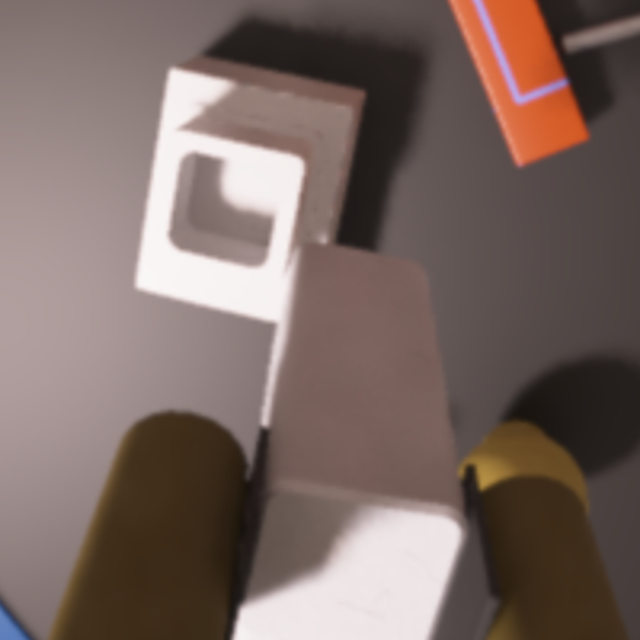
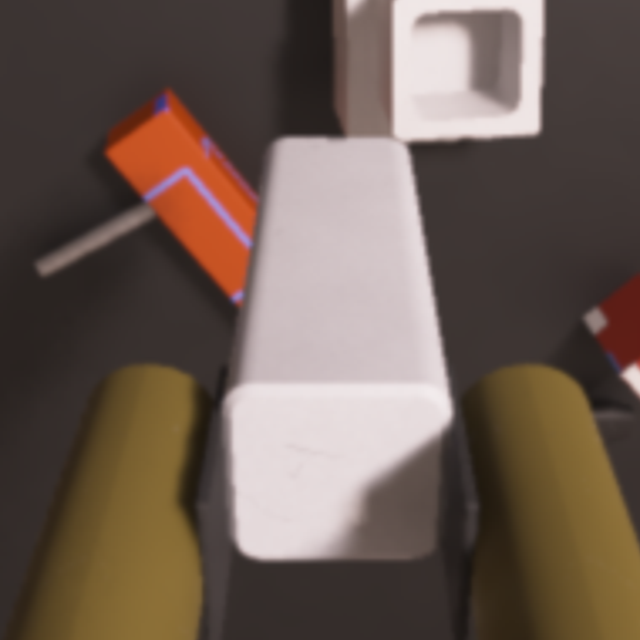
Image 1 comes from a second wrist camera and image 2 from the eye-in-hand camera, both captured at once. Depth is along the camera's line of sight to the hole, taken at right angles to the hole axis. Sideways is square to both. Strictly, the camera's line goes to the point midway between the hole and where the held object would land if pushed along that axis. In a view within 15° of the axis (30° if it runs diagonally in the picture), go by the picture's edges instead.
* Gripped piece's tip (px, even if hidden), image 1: (349, 309)
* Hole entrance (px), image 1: (223, 210)
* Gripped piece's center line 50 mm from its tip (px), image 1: (348, 496)
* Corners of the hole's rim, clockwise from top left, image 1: (180, 147), (285, 171), (266, 273), (164, 248)
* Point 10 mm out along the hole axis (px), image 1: (211, 224)
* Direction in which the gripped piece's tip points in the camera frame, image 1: [0.00, -0.22, 0.98]
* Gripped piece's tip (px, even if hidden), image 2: (336, 203)
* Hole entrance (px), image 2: (467, 65)
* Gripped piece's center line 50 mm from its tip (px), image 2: (336, 393)
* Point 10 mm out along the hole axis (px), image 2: (480, 82)
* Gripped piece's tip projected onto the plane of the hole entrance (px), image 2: (304, 95)
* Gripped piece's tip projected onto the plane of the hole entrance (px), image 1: (377, 225)
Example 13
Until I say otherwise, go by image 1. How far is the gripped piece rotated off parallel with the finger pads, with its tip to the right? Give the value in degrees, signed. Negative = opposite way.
0
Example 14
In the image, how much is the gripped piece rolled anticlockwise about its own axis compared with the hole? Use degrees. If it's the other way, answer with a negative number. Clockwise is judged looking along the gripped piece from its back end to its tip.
-1
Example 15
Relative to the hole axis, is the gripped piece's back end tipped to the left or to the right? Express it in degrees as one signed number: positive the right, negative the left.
7
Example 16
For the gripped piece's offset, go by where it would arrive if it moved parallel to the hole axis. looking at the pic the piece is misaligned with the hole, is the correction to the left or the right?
to the left
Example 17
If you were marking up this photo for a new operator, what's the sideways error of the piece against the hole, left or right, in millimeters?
Right, 26.3 mm
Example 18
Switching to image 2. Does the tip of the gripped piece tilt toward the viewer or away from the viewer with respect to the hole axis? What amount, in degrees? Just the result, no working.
Away, 5°
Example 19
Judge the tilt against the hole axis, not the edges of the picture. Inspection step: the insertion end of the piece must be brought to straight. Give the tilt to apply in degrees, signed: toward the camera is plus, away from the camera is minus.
5°
